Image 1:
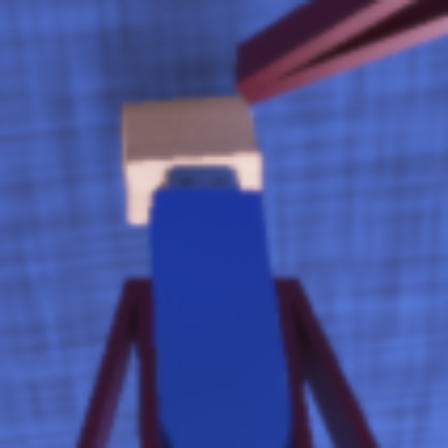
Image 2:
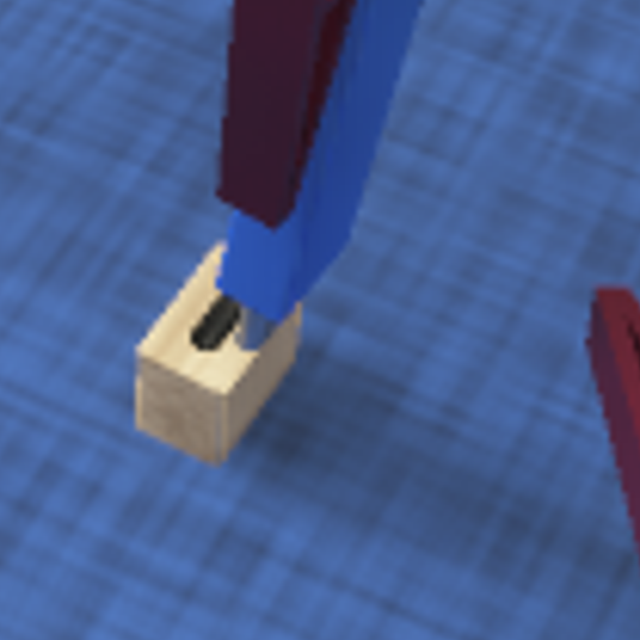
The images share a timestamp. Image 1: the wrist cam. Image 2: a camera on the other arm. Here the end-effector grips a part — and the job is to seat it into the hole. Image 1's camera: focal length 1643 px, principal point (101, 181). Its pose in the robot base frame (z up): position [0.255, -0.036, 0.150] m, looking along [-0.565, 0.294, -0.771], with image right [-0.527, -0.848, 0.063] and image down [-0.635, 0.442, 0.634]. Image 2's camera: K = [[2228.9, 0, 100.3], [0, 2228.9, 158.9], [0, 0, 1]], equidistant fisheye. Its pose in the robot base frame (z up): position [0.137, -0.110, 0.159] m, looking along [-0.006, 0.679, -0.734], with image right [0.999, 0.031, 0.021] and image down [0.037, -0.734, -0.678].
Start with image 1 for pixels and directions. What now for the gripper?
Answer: Tilt the part's tail end 2.7 degrees right and 5.2 degrees farther from the camera, pivoting on its tip. Turn it 2.4 degrees counterclockwise, as seen from its tail end. Move the part 1.0 mm left and 4.1 mm farther from the camera. Then guide it straight in.

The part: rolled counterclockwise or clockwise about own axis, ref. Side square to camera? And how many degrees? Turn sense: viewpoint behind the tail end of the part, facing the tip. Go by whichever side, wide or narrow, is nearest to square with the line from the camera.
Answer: Clockwise, 6.2 degrees
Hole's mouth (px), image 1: (194, 189)
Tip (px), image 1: (200, 173)
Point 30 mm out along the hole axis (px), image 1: (227, 387)
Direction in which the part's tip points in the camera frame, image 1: [0.00, -0.57, 0.82]
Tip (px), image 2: (265, 320)
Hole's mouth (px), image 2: (223, 315)
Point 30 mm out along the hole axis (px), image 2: (247, 66)
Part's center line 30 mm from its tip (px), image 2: (337, 68)
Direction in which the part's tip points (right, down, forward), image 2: [-0.12, 0.68, 0.73]
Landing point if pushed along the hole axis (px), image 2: (263, 339)
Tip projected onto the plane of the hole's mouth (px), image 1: (198, 159)

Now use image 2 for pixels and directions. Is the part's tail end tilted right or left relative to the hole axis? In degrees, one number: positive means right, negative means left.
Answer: 5.8
